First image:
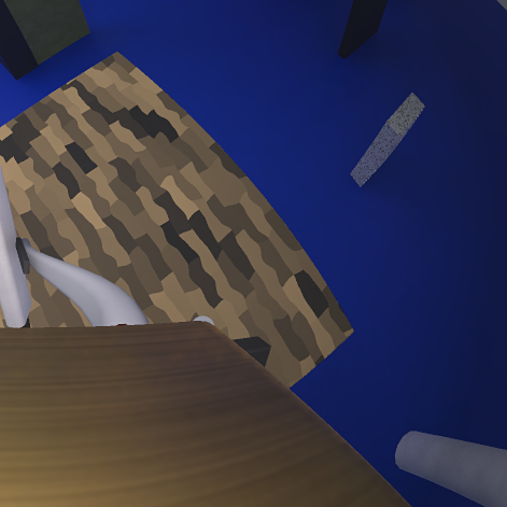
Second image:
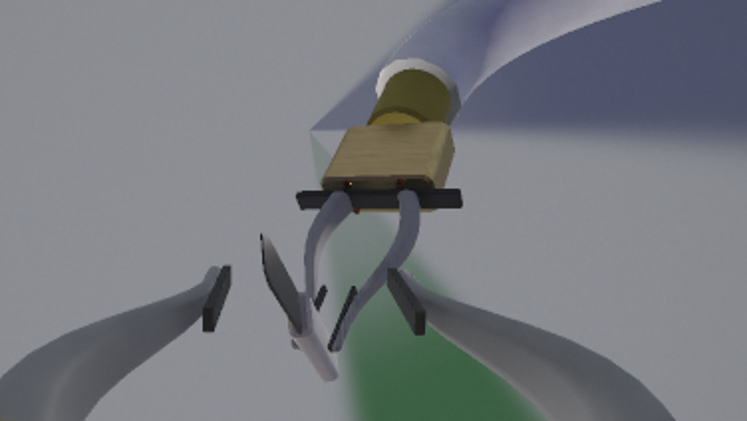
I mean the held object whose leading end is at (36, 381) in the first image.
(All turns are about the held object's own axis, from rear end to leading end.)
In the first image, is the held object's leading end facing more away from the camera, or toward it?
away
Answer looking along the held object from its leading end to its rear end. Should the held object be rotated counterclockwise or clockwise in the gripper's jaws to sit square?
clockwise
